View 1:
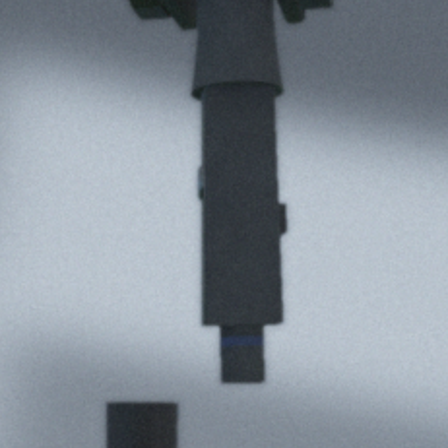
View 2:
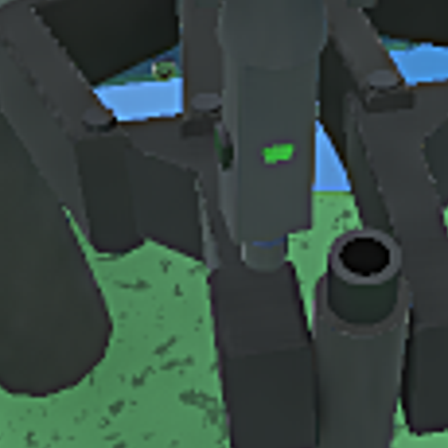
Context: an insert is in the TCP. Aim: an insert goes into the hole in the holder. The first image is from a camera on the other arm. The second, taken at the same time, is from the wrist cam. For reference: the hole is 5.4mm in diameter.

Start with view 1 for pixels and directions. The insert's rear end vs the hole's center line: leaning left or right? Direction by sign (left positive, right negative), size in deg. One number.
2

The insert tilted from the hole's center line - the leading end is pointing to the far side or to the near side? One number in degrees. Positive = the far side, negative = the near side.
0

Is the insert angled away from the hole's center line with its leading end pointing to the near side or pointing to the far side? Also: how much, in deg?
0°

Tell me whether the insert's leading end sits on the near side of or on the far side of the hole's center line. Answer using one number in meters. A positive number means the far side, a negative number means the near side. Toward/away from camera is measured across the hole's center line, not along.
-0.001
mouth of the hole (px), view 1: (142, 402)
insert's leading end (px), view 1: (242, 383)
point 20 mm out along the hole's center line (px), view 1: (144, 215)
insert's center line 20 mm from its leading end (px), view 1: (239, 194)
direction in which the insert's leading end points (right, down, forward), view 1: [0.02, 1.00, 0.08]
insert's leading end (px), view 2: (264, 254)
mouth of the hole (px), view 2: (364, 256)
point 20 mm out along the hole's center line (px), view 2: (374, 124)
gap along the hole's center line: 0.002 m
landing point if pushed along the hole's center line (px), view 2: (264, 267)
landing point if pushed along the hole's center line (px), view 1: (242, 403)

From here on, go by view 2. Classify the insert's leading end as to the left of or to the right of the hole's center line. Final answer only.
left

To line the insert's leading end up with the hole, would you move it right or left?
right

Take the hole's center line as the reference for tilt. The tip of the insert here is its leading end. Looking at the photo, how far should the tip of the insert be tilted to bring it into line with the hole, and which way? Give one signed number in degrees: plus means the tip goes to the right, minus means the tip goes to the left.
2°

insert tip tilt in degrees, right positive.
-2

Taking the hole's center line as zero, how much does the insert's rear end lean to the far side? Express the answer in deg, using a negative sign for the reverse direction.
1
